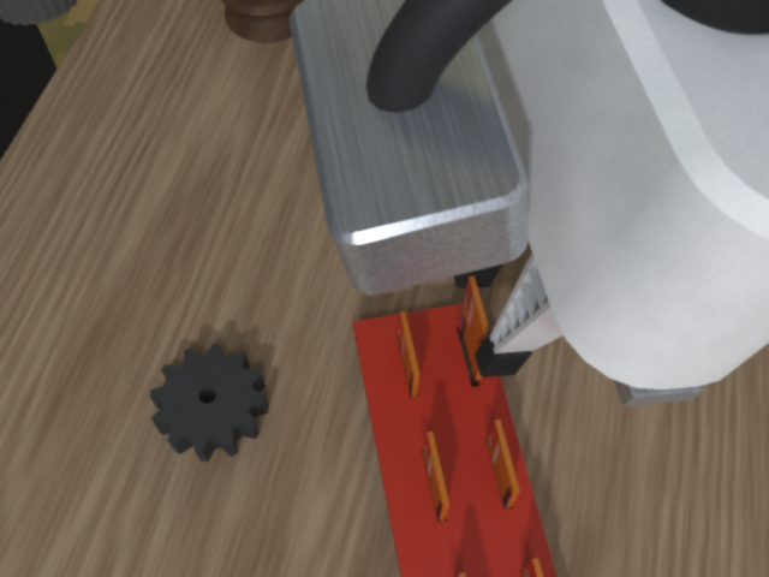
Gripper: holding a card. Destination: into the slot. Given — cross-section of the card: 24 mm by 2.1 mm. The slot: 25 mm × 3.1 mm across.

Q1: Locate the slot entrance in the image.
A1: (467, 355)
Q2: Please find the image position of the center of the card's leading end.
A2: (470, 349)
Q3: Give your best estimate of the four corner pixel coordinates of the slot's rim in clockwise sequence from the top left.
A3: (455, 325), (463, 324), (480, 385), (471, 387)
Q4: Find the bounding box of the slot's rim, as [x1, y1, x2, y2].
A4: [455, 324, 480, 387]
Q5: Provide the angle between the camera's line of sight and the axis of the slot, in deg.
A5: 25.9°
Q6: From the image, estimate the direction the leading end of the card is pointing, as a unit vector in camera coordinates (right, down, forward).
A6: [-0.01, 0.50, 0.86]
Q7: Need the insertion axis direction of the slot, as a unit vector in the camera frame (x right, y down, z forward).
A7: [-0.01, 0.50, 0.87]
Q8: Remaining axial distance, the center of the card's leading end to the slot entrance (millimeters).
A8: 4 mm
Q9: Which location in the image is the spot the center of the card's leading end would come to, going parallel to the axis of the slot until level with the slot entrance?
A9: (468, 354)
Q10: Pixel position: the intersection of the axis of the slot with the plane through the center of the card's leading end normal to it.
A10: (468, 350)
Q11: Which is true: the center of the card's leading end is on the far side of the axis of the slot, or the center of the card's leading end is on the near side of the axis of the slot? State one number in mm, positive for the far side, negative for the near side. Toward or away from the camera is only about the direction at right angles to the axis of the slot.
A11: 0
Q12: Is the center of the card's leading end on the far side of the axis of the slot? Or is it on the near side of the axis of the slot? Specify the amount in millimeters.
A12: 0 mm
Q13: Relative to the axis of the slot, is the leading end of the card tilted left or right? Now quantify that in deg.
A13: Right, 0.2°
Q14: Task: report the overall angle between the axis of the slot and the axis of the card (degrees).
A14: 0.3°
